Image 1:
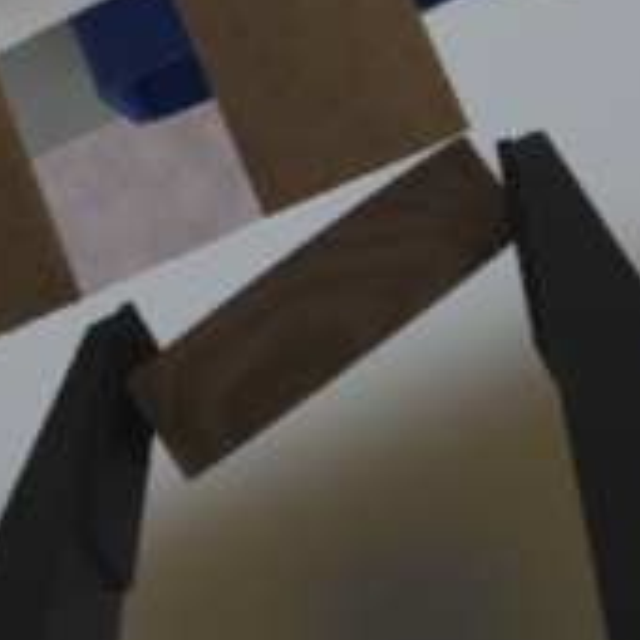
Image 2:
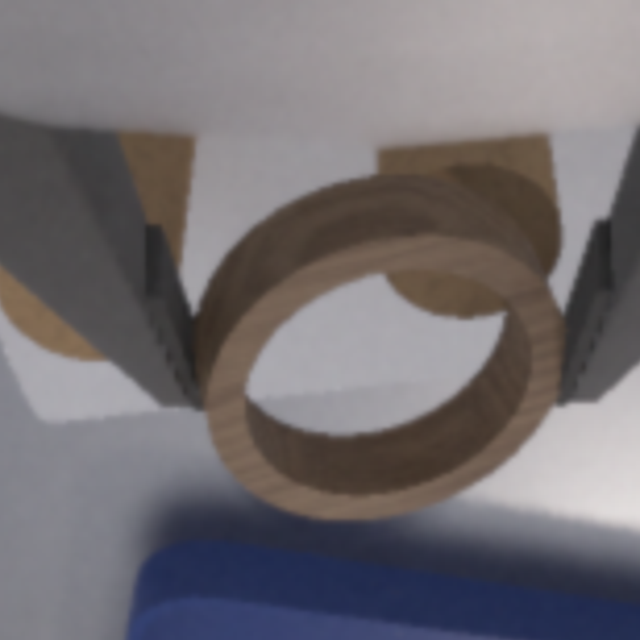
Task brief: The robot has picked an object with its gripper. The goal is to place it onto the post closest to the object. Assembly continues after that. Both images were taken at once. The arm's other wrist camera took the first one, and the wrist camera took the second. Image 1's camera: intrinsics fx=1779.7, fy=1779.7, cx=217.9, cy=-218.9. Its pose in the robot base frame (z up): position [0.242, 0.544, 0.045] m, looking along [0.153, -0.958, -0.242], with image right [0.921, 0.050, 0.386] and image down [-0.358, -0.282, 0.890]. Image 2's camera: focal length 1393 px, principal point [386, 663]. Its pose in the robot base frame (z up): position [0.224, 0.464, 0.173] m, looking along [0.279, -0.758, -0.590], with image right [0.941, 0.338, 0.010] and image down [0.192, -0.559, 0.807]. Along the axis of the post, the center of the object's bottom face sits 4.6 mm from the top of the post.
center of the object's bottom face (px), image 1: [297, 258]
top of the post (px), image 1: [368, 173]
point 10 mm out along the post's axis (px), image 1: [412, 276]
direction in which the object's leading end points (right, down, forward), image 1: [-0.57, -0.77, 0.27]
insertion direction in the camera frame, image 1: [-0.39, -0.89, 0.24]
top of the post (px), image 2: [469, 245]
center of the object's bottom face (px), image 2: [368, 329]
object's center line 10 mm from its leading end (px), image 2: [389, 387]
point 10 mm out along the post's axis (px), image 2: [473, 303]
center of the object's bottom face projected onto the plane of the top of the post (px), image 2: [368, 303]
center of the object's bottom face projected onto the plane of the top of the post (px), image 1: [279, 213]

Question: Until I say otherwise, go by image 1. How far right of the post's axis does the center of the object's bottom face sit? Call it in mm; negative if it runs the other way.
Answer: -9.4

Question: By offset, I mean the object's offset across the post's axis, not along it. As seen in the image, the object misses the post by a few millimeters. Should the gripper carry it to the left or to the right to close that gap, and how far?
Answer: To the right, 9.4 mm

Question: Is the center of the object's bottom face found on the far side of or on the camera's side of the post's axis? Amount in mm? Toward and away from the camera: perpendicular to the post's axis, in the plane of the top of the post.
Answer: far side, 10.4 mm

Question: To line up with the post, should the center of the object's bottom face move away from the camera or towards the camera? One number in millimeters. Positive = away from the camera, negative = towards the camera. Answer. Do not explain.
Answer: -10.4

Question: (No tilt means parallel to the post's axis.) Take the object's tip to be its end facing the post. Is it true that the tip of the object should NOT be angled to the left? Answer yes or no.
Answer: yes

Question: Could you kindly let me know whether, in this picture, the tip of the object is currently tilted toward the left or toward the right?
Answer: The tip is tilted toward the left.

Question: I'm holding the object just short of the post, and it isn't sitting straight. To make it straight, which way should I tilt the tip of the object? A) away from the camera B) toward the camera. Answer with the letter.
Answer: B

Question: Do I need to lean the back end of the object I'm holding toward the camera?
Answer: No.

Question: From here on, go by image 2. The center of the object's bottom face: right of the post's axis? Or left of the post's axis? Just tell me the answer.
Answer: left

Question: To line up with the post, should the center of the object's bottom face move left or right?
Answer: right
